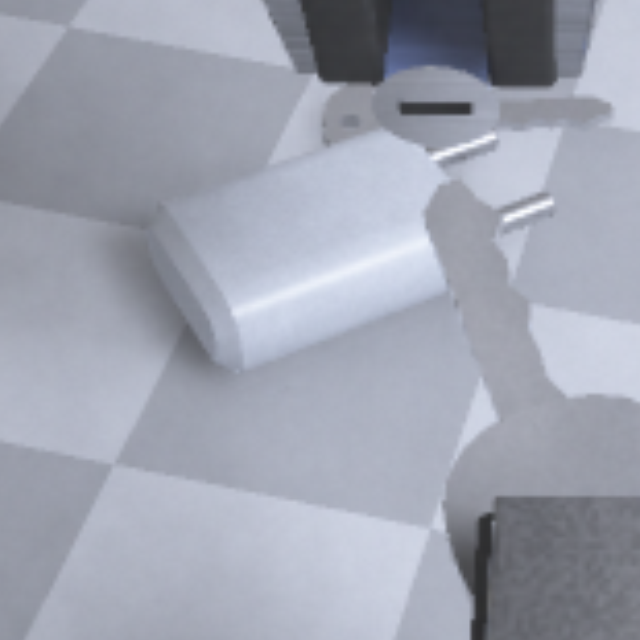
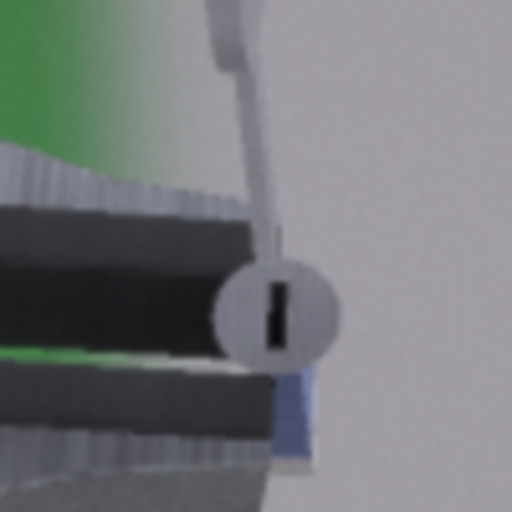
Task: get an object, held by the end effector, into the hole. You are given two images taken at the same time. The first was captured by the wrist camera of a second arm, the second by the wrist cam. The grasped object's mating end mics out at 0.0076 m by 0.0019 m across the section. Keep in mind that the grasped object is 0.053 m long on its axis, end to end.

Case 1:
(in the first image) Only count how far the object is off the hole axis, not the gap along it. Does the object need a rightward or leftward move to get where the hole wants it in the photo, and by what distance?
Leftward, 2.1 mm
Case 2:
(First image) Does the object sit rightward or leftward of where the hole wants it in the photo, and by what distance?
Rightward, 2.1 mm
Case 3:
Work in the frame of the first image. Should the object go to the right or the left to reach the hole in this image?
The left
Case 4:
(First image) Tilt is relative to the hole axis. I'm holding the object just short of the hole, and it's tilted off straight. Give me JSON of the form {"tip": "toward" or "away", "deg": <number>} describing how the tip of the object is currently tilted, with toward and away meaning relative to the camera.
{"tip": "away", "deg": 4}
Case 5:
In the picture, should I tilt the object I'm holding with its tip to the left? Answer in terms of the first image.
No
